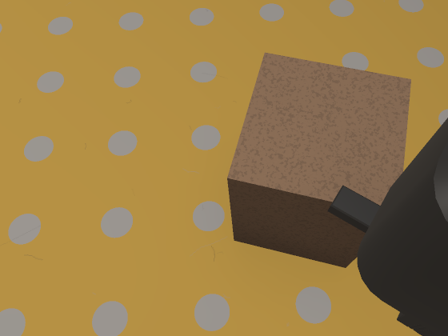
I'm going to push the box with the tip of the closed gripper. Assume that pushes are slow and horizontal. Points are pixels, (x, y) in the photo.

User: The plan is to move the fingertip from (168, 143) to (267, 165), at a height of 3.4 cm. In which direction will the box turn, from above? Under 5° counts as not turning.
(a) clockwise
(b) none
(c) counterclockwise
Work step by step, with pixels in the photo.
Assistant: In the photo, it goes mostly right.
The center of mass is at (309, 171). Projected to the push's height, it's at (307, 177).
The push's line passes through the center of mass.
Pushing right, through the center of mass, slides it with almost no turn.
Answer: b
